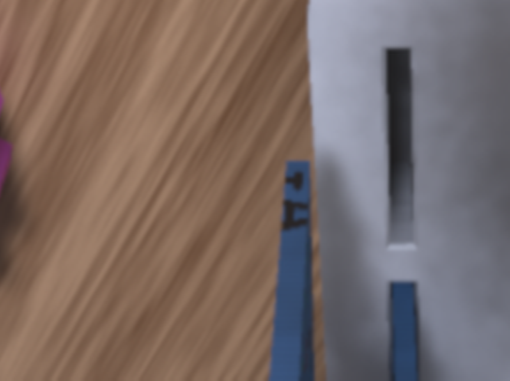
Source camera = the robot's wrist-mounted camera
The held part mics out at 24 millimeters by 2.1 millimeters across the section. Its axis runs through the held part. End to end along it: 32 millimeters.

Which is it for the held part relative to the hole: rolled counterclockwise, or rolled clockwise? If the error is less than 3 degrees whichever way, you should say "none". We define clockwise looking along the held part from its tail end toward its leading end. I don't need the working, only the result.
none
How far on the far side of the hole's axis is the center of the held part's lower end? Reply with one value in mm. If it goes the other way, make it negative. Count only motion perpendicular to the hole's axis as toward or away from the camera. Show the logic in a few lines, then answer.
Leading end at (301, 270), hole at (400, 152)
Gap along the axis ≈ 12.6 mm
Pushed straight in, it lands at (306, 176)
Its miss has a component of 25.0 px away from the camera
Scale that way ≈ 7.97 px/mm
Offset = 25.0 / 7.97 = 3.1 mm
Answer: 3.1
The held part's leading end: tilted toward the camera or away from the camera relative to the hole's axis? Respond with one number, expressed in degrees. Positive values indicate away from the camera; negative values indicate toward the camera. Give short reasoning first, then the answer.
Leading end at (301, 270)
10 mm back along its center line: (296, 350)
If it were straight, that would be at (296, 358)
The difference has a component of 7.2 px toward the camera
At about 8.58 px/mm, that's 7.2 / 8.58 = 0.8 mm
Its tail end leans asin(0.8 / 10) = 5° that way, so its leading end points away from the camera
Answer: 5
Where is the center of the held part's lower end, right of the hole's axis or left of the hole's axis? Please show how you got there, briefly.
Leading end at (301, 270), hole at (400, 152)
Gap along the axis ≈ 12.6 mm
Pushed straight in, it lands at (306, 176)
Its miss has a component of 93.8 px left
Scale that way ≈ 10.2 px/mm
Offset = 93.8 / 10.2 = 9.2 mm
Answer: Left
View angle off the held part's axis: 40 degrees
